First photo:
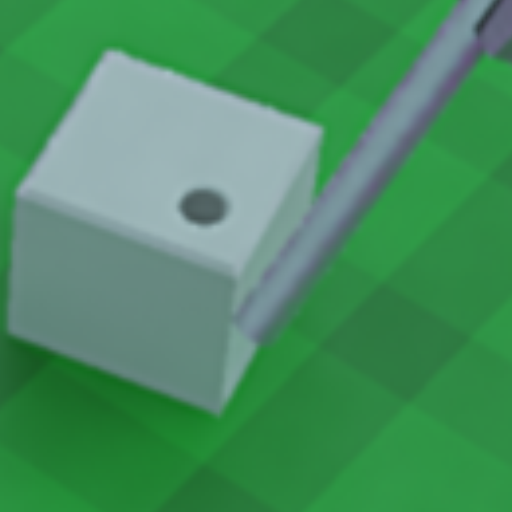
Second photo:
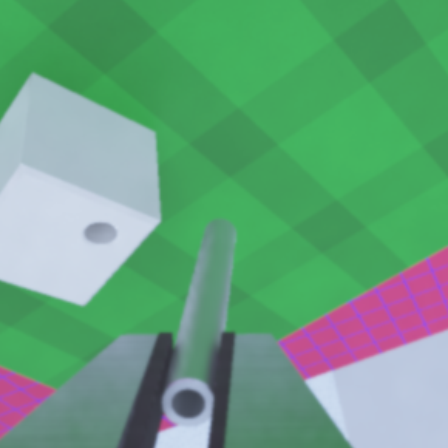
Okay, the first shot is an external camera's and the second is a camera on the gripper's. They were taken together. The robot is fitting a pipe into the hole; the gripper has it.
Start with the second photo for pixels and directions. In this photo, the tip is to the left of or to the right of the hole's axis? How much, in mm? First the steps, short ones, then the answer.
Tip at [220, 233], hole at [100, 235]
Gap along the axis ≈ 3.8 mm
Pushed straight in, it lands at [218, 223]
Its miss has a component of 118.4 px to the right
Scale that way ≈ 3.88 px/mm
Offset = 118.4 / 3.88 = 30.5 mm
=> 30.5 mm right

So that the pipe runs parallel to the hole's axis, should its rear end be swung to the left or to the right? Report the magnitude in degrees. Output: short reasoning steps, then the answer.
Tip at [220, 233]
50 mm back along its center line: [205, 310]
If it were straight, that would be at [243, 402]
The difference has a component of 36.7 px to the left
At about 4.88 px/mm, that's 36.7 / 4.88 = 7.5 mm
Its rear end leans asin(7.5 / 50) = 9° that way, so its tip points to the right
=> 9° right

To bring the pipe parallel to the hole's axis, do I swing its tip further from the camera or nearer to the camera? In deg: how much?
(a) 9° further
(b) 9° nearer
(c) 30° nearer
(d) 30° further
c
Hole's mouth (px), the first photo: [203, 205]
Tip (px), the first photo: [254, 328]
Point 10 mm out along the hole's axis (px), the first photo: [207, 165]
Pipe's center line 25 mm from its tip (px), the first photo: [335, 217]
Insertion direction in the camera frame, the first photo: [-0.08, 0.70, 0.71]
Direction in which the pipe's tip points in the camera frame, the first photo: [-0.52, 0.75, 0.41]
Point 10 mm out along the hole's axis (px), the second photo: [100, 264]
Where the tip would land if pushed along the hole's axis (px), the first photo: [252, 343]

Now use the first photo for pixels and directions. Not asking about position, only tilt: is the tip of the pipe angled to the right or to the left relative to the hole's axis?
Left

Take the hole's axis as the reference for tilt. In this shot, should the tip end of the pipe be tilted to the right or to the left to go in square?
It should be tilted to the right.
